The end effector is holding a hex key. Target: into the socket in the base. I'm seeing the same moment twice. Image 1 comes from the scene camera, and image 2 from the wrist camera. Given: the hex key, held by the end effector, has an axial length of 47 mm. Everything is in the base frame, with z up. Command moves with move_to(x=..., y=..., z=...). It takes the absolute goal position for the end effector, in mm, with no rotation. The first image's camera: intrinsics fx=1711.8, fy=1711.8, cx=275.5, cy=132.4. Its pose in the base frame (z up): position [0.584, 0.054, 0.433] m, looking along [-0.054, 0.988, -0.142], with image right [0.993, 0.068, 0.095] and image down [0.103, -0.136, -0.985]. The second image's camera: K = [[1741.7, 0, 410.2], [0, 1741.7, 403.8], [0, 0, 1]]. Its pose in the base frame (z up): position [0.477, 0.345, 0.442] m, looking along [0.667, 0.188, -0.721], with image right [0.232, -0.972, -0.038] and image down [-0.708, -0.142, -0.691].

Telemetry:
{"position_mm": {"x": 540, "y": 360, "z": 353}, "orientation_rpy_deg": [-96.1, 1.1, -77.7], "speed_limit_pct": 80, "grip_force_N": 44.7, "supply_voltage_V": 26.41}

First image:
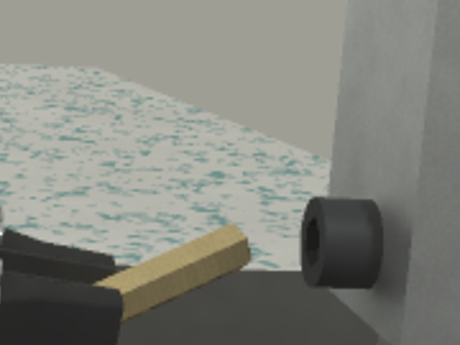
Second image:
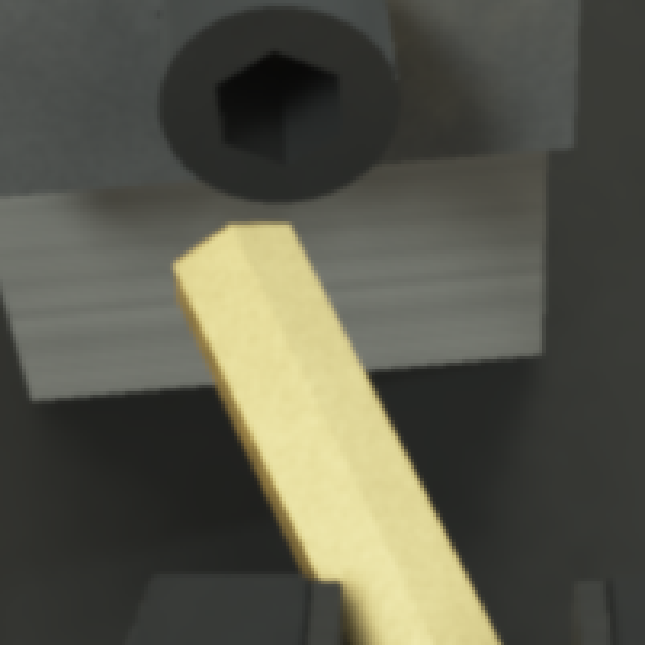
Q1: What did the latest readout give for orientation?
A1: [-96.1, 1.1, -77.7]
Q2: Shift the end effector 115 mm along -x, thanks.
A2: move_to(x=425, y=360, z=353)
